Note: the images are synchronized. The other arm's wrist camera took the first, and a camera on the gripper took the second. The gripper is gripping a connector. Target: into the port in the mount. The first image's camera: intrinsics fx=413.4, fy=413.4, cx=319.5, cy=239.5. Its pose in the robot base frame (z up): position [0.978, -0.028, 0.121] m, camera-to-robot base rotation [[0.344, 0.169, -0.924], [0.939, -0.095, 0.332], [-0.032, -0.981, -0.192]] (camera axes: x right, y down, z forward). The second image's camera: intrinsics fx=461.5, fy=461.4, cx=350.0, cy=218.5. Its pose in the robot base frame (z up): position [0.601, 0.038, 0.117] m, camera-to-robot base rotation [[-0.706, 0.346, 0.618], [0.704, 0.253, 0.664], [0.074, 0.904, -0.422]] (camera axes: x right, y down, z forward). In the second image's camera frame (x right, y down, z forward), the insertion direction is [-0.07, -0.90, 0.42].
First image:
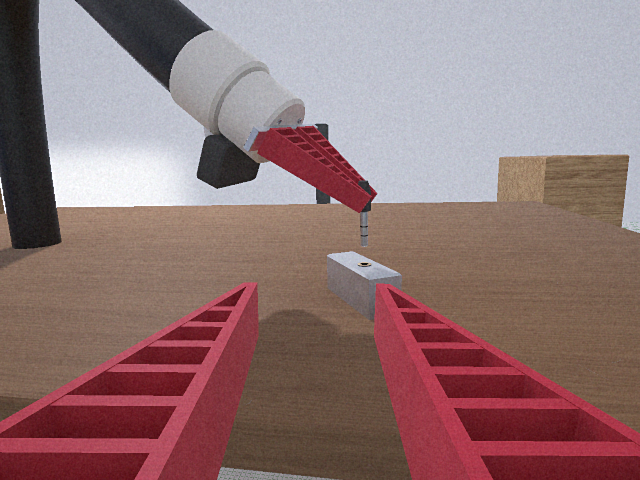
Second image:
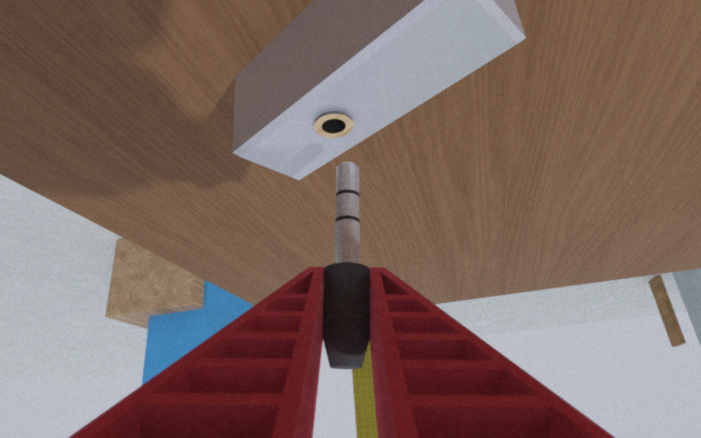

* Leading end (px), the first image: (364, 245)
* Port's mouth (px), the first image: (364, 263)
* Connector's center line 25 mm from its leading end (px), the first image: (363, 216)
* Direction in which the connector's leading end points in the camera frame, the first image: [0.04, 0.96, 0.27]
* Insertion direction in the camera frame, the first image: [0.03, 0.98, 0.19]
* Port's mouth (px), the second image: (333, 126)
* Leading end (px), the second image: (347, 165)
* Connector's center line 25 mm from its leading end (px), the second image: (347, 250)
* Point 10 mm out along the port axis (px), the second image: (335, 155)
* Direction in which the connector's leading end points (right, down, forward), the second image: [0.01, -0.92, 0.40]
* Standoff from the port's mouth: 14.4 mm
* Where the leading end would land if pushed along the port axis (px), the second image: (344, 123)
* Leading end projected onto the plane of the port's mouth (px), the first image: (364, 262)
